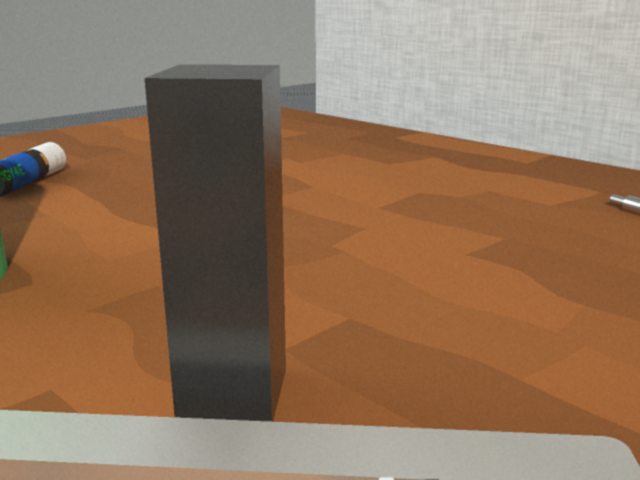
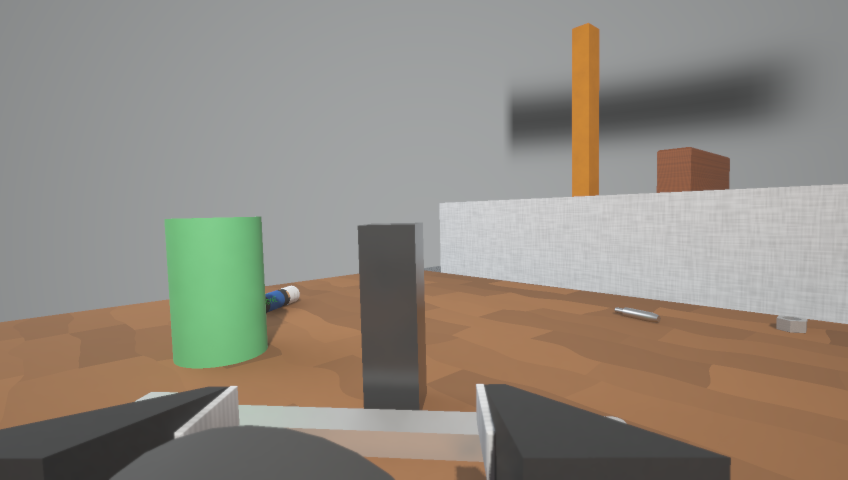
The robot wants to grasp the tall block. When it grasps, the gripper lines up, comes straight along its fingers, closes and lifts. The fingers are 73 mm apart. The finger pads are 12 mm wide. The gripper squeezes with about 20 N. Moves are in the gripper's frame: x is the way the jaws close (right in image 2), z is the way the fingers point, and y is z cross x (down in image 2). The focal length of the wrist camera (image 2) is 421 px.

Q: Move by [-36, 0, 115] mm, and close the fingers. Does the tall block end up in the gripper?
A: No.

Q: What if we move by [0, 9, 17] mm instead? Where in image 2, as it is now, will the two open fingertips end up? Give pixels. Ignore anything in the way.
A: [263, 406] and [472, 405]

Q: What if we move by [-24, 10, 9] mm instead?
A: [183, 421] and [402, 420]
